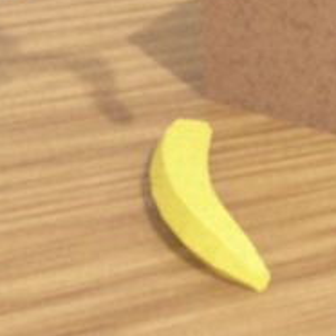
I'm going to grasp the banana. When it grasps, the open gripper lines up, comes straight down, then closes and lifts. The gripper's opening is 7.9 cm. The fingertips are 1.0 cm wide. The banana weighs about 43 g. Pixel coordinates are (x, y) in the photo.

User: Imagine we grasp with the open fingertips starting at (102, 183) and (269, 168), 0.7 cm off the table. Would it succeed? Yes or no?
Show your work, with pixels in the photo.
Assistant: Way in: clear.
The fingers overlap it by 1.5 cm from their tips.
Width at the pads: 2.7 cm
Once gripped, the pads press on it about 5° from head-on.
Weight: about 43 g
Center of mass: (192, 189), 1.8 cm horizontally from the middle of where it's gripped
The pads can hold that.
Answer: Yes
